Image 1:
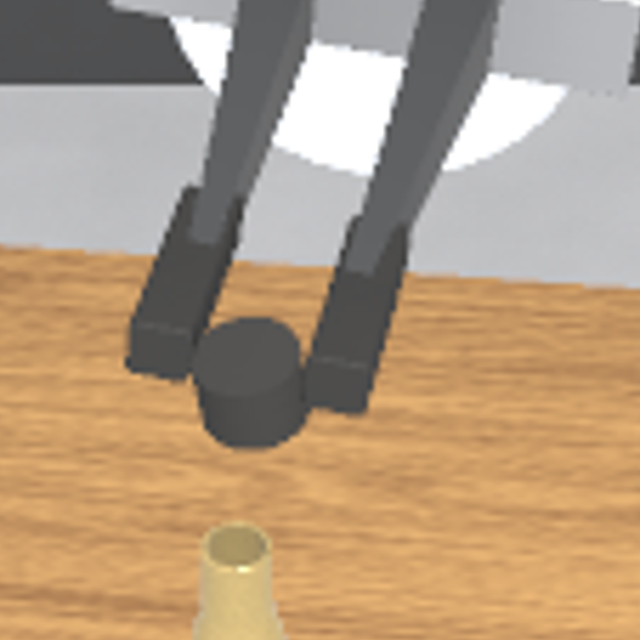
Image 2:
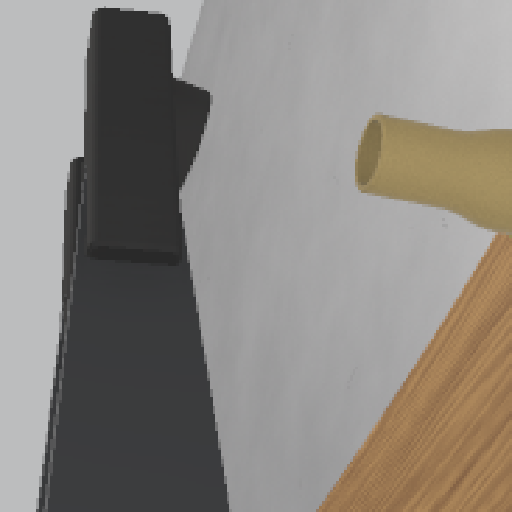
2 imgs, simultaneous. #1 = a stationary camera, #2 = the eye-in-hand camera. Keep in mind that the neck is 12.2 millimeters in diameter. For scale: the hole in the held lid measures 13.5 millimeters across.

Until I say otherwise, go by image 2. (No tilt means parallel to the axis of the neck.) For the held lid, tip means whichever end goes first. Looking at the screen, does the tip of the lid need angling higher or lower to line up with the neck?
Higher
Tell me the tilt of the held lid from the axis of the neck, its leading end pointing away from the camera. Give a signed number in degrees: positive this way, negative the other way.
0
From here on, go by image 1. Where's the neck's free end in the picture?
(236, 546)
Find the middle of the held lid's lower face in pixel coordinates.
(256, 411)
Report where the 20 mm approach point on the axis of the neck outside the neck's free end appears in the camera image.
(234, 458)
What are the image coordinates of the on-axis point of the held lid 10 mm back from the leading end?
(248, 368)
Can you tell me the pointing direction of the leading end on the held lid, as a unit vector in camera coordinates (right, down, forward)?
[0.16, 0.66, 0.73]
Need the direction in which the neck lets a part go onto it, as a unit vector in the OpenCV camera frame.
[0.04, 0.72, 0.69]
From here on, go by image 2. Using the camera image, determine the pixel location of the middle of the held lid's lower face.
(187, 149)
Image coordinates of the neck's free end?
(368, 152)
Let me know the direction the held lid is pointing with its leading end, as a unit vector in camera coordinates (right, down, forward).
[0.94, 0.35, 0.04]
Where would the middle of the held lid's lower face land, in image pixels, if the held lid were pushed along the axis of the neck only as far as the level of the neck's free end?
(363, 185)
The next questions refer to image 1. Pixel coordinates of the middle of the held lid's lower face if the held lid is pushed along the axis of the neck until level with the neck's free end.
(258, 532)
